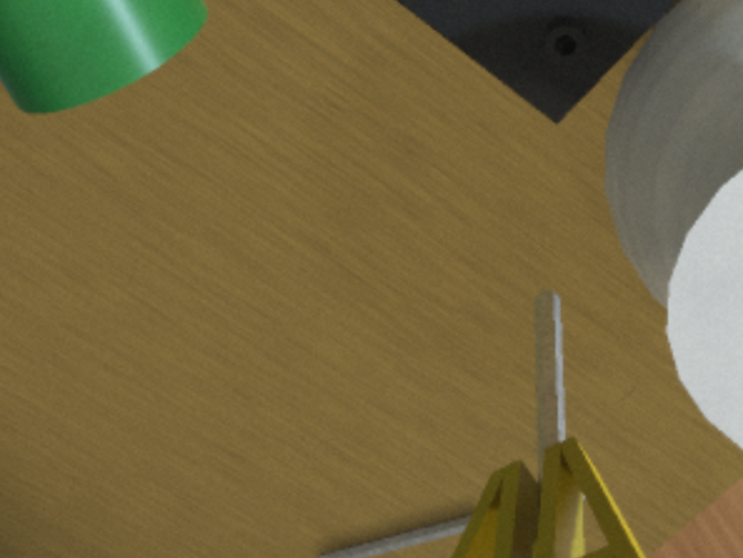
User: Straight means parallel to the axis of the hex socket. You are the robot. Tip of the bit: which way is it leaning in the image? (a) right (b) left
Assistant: b
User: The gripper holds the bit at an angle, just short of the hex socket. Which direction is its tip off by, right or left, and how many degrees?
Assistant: Left, 2 degrees
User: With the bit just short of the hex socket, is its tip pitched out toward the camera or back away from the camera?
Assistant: Out toward the camera
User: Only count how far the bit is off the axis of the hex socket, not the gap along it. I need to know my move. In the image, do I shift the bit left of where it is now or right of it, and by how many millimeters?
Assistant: Right of it, 2.3 mm
